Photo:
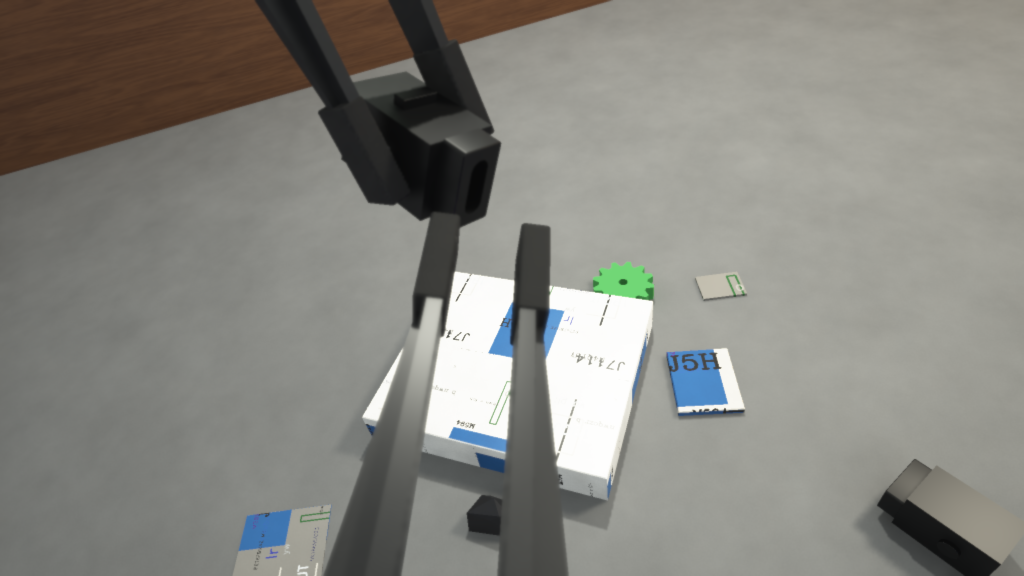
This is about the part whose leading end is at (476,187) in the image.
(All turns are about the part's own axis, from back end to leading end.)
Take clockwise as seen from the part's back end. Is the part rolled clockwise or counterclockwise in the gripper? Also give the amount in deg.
Counterclockwise, 15.7°
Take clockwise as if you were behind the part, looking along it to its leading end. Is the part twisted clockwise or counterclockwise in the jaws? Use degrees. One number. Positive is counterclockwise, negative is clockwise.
15.7
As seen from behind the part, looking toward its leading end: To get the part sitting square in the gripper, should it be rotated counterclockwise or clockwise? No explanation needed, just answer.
Clockwise
